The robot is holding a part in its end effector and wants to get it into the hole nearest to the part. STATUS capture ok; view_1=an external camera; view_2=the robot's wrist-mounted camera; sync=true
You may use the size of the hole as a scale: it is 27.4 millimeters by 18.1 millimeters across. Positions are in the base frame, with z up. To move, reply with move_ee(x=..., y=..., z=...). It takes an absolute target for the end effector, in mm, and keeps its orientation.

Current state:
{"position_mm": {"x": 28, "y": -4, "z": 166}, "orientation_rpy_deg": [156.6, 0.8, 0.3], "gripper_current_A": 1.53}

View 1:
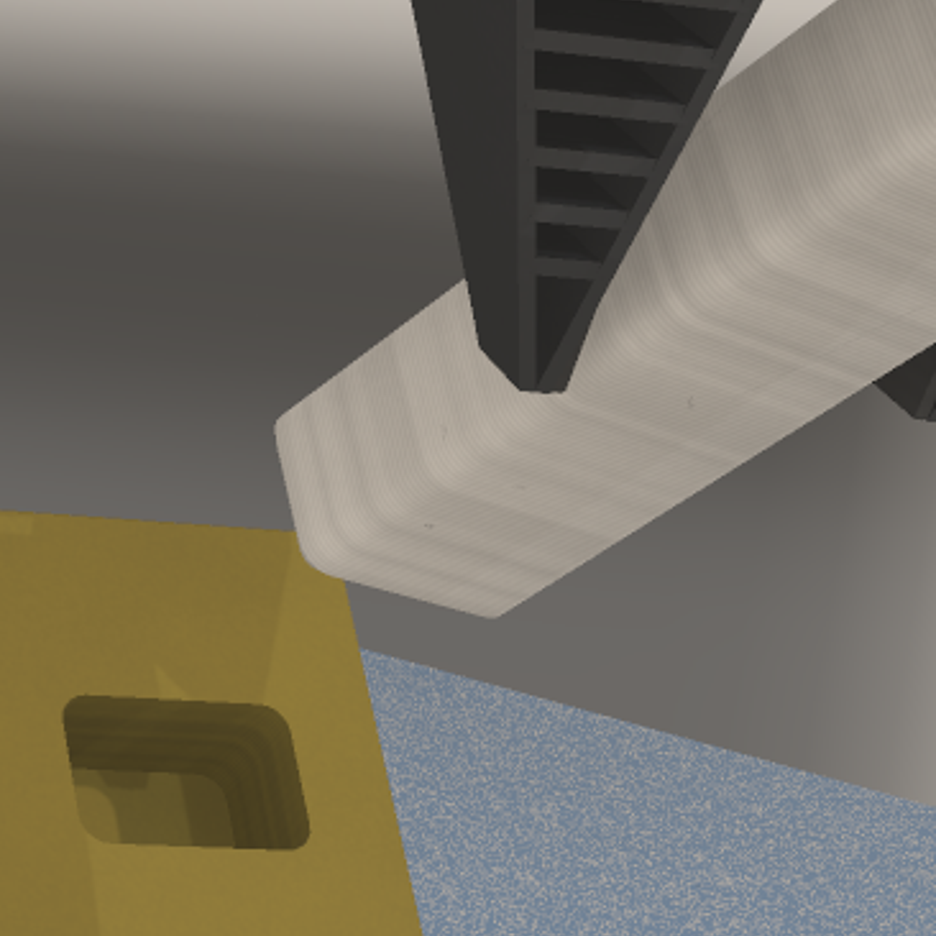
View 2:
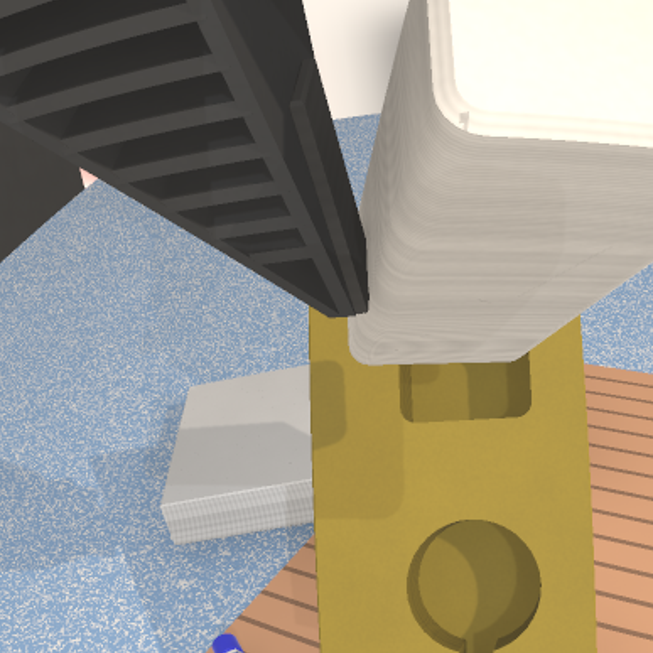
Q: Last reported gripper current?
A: 1.53 A

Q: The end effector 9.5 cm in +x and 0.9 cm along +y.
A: move_ee(x=123, y=5, z=166)
